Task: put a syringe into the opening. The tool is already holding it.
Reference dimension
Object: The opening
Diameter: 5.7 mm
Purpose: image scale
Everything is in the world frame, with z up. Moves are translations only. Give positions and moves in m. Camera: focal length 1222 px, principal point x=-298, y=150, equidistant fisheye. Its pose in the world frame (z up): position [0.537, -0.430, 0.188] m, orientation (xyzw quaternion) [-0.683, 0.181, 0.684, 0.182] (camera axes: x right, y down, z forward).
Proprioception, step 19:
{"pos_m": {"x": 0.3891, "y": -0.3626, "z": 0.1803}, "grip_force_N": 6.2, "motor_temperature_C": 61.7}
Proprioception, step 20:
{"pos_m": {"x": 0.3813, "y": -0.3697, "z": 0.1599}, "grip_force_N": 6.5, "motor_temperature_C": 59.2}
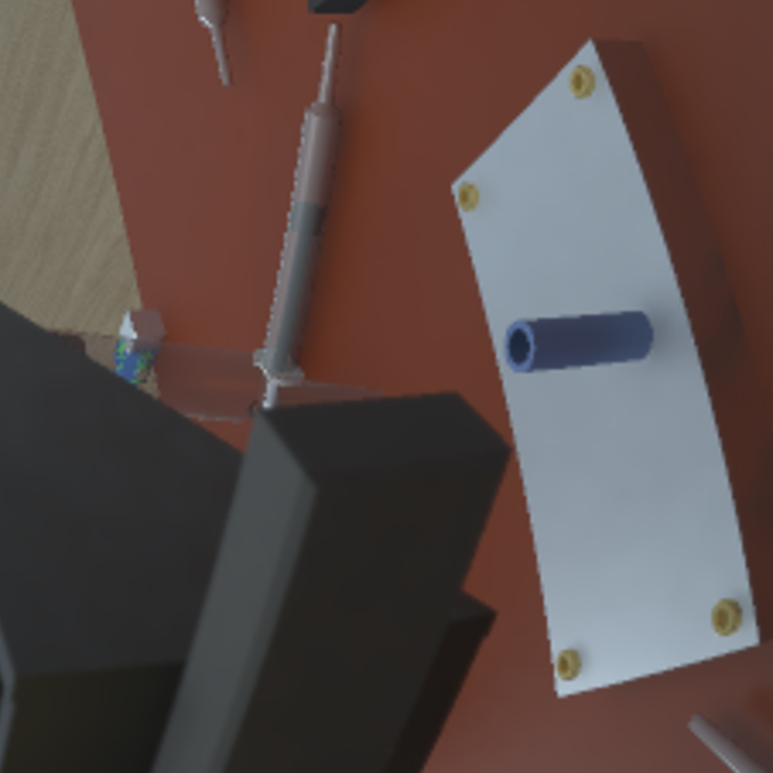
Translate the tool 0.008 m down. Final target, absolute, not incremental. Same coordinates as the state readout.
{"x": 0.3813, "y": -0.3697, "z": 0.1519}

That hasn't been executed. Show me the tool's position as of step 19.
{"x": 0.3891, "y": -0.3626, "z": 0.1803}

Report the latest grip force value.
6.5 N
